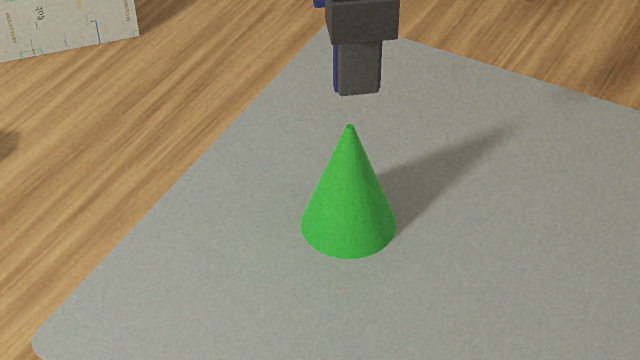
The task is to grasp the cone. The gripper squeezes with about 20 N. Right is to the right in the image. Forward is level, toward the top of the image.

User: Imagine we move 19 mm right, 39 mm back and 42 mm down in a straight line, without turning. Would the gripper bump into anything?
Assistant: No.
